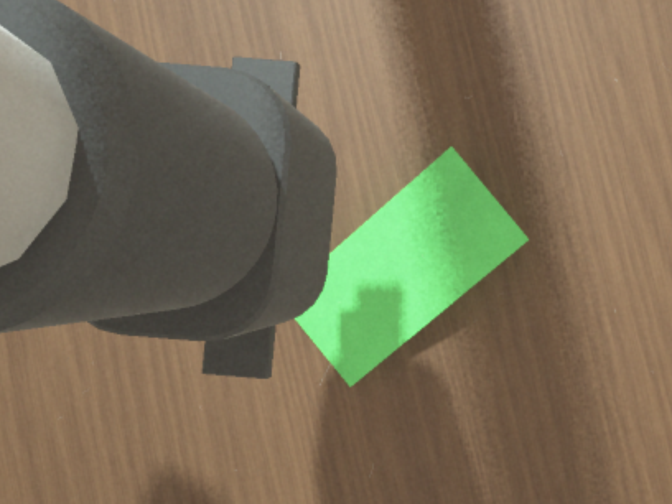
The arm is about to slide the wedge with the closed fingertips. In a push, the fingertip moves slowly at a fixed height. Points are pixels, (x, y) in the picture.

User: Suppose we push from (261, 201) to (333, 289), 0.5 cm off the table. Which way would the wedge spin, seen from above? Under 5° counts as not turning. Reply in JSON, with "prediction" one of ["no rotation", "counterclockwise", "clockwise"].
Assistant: {"prediction": "counterclockwise"}
